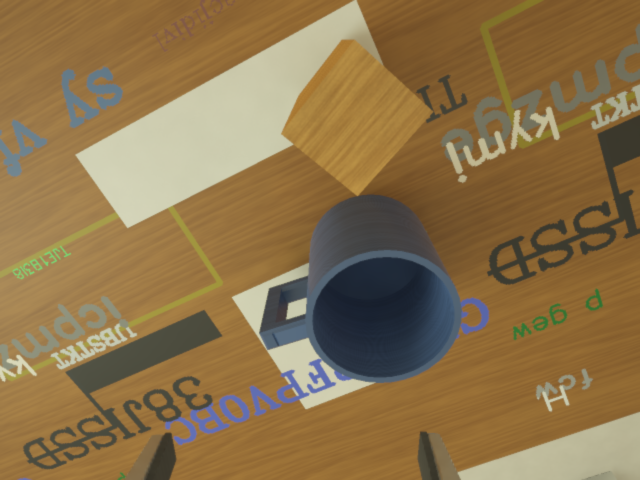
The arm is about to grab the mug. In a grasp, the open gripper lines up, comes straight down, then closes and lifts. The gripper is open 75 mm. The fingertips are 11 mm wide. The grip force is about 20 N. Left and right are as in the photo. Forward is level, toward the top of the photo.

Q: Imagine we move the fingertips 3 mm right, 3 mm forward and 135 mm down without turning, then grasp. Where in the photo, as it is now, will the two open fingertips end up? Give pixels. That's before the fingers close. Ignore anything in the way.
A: [249, 252] and [380, 251]

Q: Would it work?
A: Yes.

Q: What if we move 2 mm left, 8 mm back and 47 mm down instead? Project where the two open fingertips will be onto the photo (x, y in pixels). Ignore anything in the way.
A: [205, 367] and [389, 366]

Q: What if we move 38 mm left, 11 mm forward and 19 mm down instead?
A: [73, 376] and [296, 375]

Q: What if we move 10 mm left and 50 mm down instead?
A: [186, 346] and [370, 345]

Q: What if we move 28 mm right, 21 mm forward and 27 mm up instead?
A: [246, 471] and [565, 470]

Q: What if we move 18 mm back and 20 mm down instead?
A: [197, 439] and [403, 438]

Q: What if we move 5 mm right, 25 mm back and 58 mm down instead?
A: [231, 382] and [400, 381]

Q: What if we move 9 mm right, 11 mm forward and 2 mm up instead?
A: [196, 423] and [451, 422]
